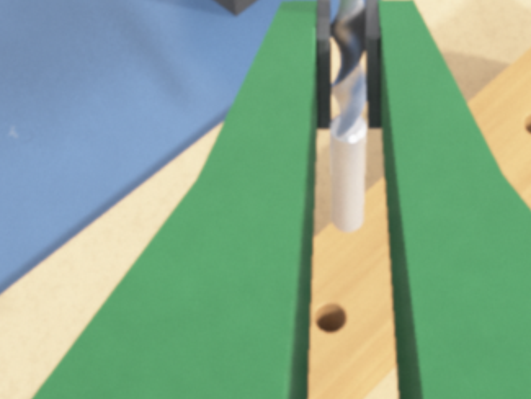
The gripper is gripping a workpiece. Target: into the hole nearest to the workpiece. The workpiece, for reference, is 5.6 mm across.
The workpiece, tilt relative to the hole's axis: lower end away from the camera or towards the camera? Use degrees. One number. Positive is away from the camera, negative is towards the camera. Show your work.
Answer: If it were straight, the workpiece would be seen about 31° from end-on
It's seen about 29° from end-on
Its rear end leans 31 - 29 = 2° towards the camera, so its lower end points away from the camera
Answer: 2
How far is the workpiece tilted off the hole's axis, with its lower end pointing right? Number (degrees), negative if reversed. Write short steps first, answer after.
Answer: Lower end at (347,219)
50 mm back along its center line: (348,42)
If it were straight, that would be at (344,32)
The difference has a component of 3.9 px right
At about 7.05 px/mm, that's 3.9 / 7.05 = 0.6 mm
Its rear end leans asin(0.6 / 50) = 1° that way, so its lower end points left
Answer: -1
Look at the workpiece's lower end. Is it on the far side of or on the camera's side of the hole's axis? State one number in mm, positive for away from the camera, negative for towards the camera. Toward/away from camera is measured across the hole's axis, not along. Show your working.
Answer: Lower end at (347,219), hole at (330,317)
Gap along the axis ≈ 28.9 mm
Pushed straight in, it lands at (348,299)
Its miss has a component of 17.4 px away from the camera
Scale that way ≈ 4.83 px/mm
Offset = 17.4 / 4.83 = 3.6 mm
Answer: 3.6
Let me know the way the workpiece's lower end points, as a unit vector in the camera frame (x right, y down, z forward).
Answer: [0.01, 0.65, 0.76]
